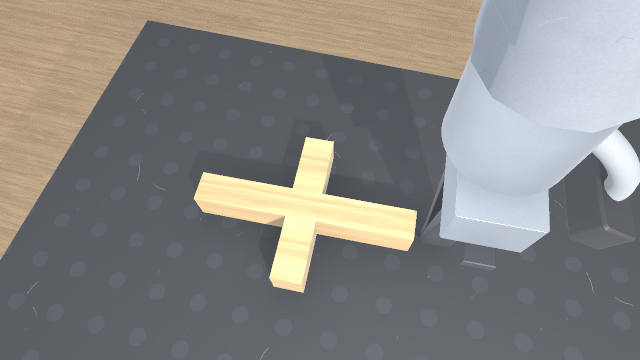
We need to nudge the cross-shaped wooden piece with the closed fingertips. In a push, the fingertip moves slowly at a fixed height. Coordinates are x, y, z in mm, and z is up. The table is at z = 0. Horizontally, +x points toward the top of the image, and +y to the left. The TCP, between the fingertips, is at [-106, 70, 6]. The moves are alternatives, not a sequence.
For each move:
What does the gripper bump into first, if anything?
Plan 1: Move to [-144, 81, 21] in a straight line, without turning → Nothing
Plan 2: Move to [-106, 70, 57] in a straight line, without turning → Nothing
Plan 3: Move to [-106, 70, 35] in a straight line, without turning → Nothing
